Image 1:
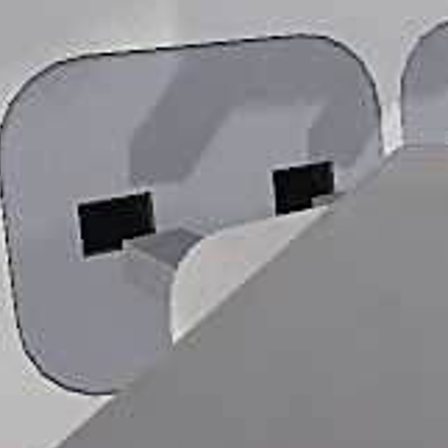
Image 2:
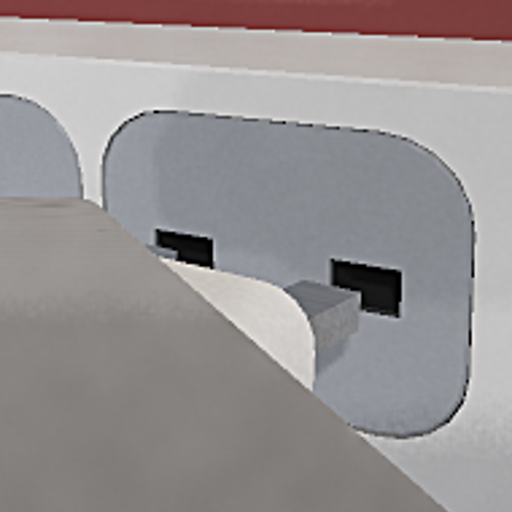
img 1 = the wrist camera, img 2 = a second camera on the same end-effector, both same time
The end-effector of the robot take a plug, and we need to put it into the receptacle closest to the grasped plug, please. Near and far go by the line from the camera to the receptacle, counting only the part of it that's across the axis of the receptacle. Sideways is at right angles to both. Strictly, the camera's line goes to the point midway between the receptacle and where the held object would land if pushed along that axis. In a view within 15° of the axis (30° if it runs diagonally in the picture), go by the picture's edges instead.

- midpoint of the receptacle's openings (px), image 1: (216, 205)
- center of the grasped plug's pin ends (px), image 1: (248, 229)
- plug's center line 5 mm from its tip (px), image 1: (274, 240)
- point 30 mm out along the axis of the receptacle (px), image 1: (355, 237)
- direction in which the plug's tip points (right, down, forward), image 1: [-0.67, -0.15, 0.72]
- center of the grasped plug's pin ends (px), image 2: (239, 281)
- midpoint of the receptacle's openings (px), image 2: (269, 270)
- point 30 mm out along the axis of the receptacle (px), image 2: (133, 388)
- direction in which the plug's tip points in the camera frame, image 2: [0.67, -0.15, 0.72]
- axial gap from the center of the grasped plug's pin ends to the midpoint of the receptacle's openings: 8 mm
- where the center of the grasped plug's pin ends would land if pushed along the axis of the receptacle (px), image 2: (269, 256)
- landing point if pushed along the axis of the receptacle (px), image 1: (217, 221)
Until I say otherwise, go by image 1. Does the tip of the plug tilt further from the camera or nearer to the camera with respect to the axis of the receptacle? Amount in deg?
8° nearer
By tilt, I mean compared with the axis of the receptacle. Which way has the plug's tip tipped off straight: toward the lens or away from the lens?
Toward the lens, by 8°.
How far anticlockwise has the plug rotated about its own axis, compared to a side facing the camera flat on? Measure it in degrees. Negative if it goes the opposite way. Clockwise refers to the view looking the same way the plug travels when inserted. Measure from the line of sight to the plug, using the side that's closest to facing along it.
31
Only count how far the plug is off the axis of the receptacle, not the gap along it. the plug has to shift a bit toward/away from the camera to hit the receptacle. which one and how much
toward, 1 mm
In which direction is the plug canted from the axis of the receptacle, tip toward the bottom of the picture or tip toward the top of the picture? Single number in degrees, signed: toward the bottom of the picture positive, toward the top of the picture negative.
-5
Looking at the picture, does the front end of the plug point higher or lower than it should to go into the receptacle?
higher
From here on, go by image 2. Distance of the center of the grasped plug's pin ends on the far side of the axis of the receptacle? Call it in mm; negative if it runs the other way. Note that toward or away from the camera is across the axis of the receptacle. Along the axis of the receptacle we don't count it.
-1
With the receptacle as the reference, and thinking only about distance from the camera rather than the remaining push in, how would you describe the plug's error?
Closer to the camera than the target
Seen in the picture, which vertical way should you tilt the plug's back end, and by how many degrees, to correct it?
Down, 10°
